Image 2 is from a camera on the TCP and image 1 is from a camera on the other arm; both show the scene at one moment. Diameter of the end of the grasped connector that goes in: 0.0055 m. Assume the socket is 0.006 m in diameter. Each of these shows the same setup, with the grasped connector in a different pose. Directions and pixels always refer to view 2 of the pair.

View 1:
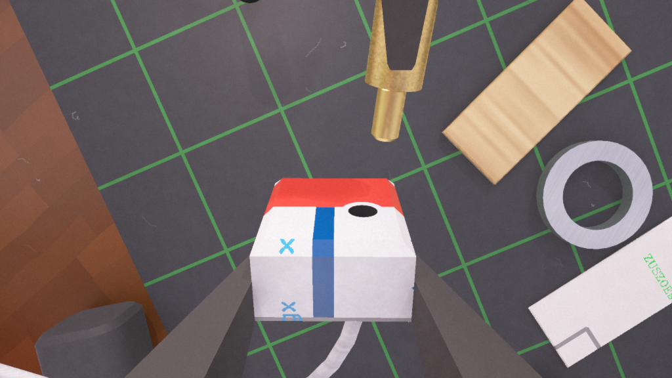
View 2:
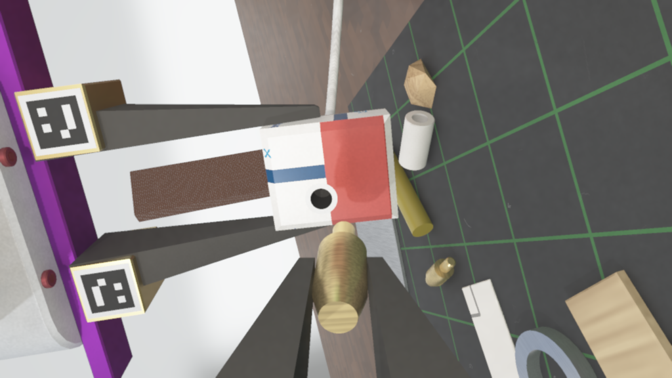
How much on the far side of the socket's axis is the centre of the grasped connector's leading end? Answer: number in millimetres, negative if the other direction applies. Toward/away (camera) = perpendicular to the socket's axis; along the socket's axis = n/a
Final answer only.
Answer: 3.4

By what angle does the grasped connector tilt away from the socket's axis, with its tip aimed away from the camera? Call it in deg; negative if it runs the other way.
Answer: -7

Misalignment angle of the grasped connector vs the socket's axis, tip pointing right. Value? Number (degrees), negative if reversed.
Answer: 2

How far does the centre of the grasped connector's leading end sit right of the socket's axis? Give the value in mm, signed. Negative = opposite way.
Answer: 6.2

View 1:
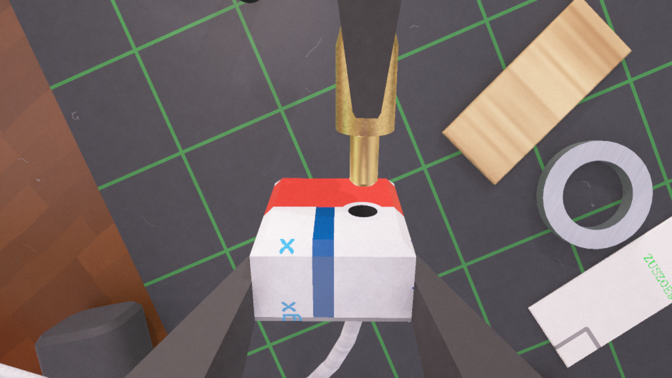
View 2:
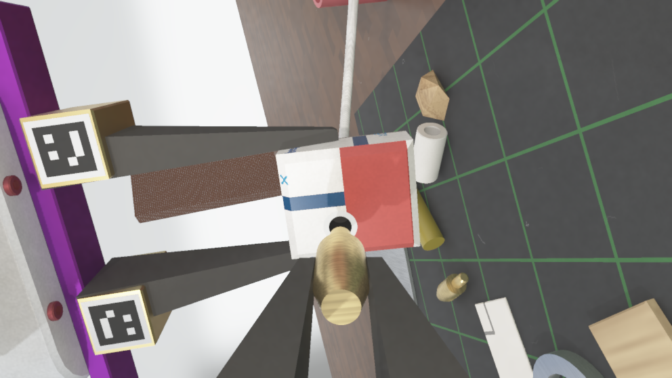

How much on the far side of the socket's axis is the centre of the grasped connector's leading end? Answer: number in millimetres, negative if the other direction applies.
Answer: 0.0

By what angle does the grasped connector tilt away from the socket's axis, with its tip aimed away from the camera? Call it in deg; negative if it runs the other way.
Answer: 0

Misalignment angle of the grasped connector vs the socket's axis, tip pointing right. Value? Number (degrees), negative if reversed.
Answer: 0

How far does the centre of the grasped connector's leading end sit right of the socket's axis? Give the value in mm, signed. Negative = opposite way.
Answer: 0.0

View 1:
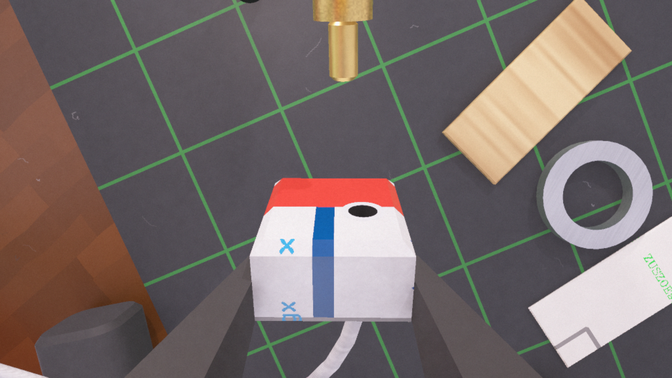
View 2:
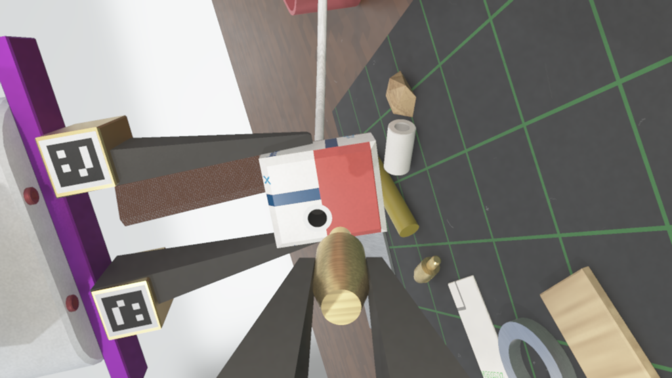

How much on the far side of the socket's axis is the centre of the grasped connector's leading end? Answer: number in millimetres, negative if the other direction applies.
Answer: -4.6

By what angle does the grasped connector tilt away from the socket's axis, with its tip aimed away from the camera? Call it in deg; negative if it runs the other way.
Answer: 1

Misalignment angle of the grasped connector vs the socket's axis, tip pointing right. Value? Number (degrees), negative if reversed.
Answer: 2

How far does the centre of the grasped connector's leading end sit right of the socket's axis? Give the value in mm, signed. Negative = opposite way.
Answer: 6.0

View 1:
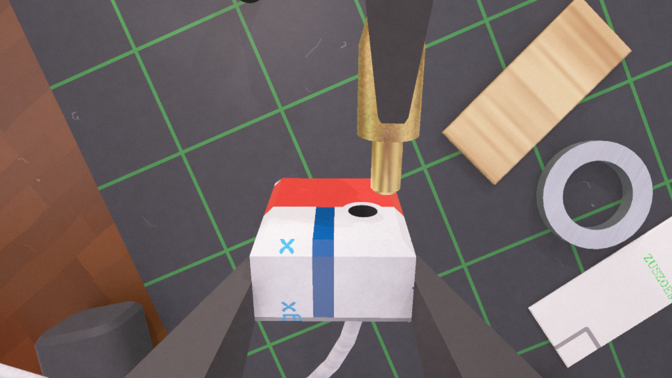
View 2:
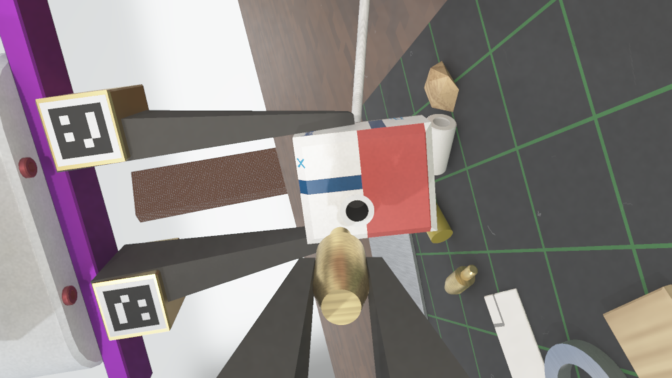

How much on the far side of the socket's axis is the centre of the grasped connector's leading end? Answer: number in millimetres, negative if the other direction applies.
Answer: 4.0

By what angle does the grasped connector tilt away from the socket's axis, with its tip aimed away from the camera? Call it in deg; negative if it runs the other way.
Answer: 0

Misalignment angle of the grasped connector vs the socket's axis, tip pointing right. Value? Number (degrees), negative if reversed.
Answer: 0

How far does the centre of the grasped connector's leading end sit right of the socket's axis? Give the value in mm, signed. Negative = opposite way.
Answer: -4.6

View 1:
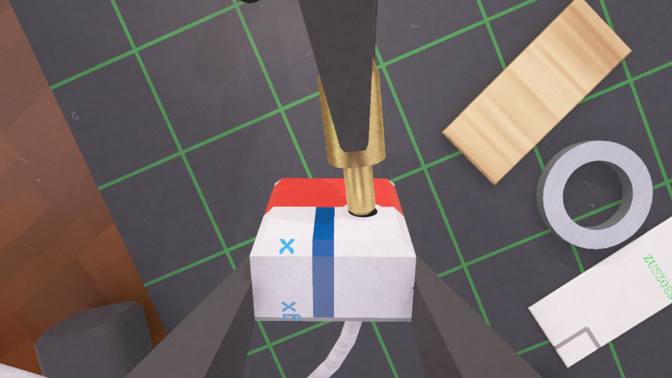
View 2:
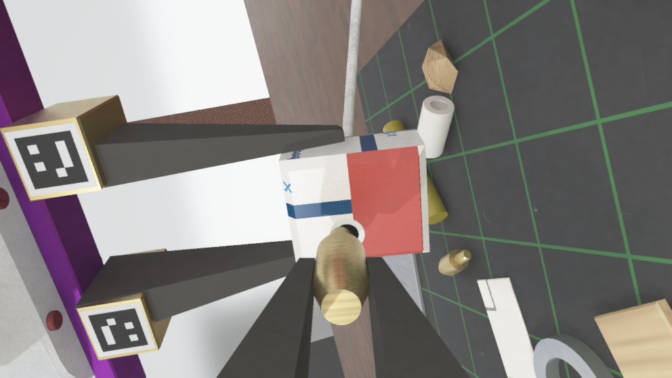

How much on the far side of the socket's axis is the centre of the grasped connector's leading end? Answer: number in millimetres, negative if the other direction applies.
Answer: -0.1

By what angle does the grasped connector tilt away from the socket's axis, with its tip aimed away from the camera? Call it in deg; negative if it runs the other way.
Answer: 7

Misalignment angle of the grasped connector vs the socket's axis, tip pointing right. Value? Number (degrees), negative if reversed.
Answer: 0

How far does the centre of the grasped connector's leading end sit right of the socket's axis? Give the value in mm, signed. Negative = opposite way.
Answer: -1.6
